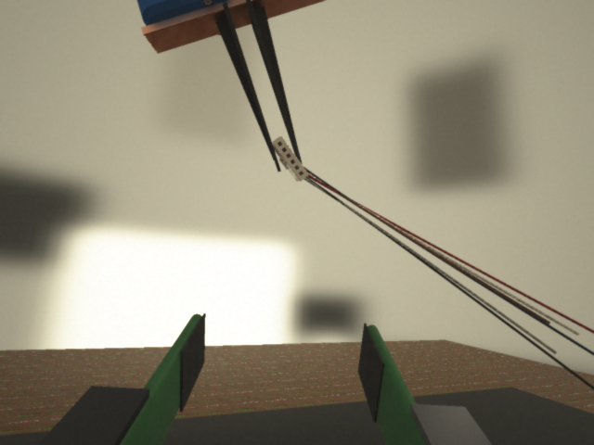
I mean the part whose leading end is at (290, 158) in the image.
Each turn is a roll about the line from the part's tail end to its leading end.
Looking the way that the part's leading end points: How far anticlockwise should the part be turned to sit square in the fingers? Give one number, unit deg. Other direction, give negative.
18

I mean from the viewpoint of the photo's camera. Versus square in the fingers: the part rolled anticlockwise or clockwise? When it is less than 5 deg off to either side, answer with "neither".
Anticlockwise

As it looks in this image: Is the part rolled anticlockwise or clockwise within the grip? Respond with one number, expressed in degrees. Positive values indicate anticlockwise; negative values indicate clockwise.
18
